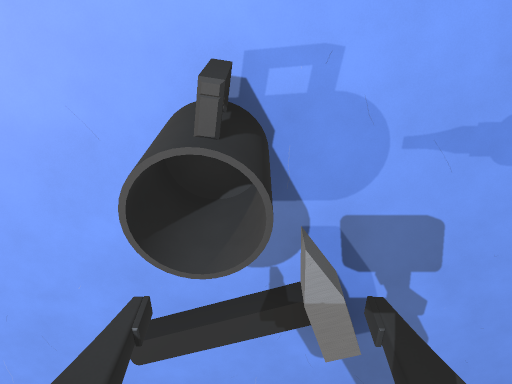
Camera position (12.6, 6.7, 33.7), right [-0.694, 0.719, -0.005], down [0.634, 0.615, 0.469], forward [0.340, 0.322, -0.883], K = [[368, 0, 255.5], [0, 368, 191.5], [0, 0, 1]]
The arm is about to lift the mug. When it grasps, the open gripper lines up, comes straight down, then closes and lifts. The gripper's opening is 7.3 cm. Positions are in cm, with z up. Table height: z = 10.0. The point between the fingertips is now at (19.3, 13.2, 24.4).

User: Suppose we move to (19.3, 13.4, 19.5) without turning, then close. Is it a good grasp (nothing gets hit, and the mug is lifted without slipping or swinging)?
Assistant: No.

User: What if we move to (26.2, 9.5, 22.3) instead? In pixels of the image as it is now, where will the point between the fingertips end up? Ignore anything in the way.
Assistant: (81, 309)

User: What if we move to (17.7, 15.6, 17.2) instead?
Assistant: (313, 210)

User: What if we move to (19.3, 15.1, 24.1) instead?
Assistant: (295, 325)

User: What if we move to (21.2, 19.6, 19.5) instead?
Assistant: (319, 317)

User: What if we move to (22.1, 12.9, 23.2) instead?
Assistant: (201, 316)

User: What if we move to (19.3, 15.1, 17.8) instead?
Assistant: (284, 228)

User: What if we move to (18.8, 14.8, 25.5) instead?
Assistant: (305, 348)
